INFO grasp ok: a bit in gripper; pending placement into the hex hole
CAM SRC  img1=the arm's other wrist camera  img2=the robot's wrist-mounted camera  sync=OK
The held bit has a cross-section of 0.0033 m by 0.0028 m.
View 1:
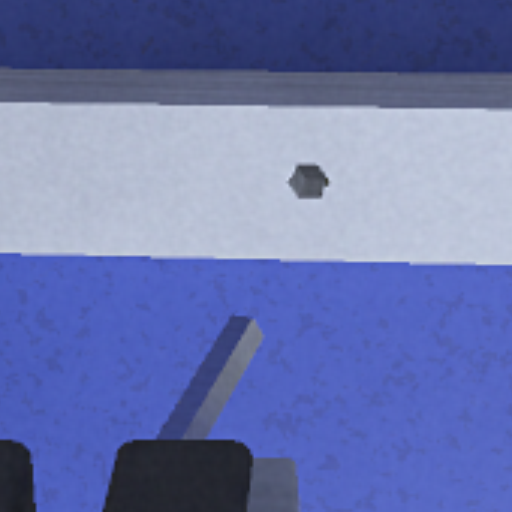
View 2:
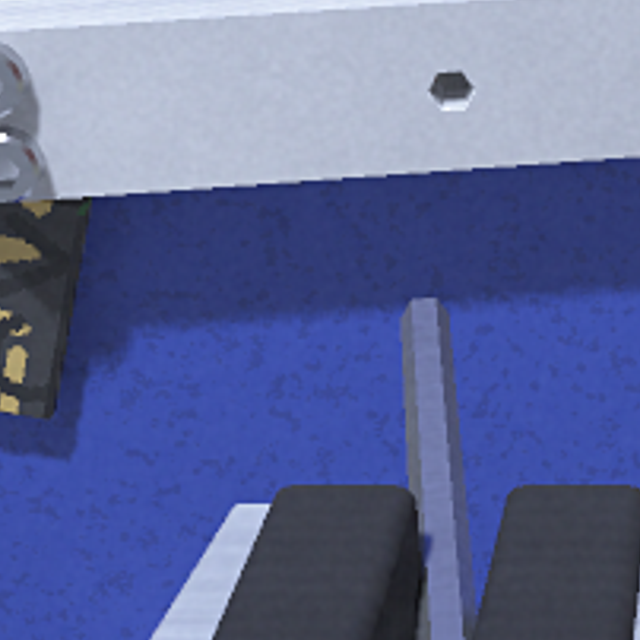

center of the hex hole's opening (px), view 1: [308, 181]
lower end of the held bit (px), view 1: [243, 332]
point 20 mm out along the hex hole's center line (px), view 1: [271, 295]
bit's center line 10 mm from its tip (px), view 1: [199, 407]
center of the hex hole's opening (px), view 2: [451, 90]
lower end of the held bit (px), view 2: [424, 314]
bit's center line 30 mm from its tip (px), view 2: [445, 612]
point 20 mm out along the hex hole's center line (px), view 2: [431, 203]
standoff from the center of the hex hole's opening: 30 mm
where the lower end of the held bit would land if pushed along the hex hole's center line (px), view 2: [456, 123]
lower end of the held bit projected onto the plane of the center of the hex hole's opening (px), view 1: [305, 150]

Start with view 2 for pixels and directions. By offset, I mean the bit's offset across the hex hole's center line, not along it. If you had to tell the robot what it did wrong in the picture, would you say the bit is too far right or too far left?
I'd say it's too far right.

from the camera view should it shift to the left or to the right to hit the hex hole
to the left

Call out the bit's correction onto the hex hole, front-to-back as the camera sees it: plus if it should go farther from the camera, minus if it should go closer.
-3 mm

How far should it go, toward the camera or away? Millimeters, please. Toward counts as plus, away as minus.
+3 mm

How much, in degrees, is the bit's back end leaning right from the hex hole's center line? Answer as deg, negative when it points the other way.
+7
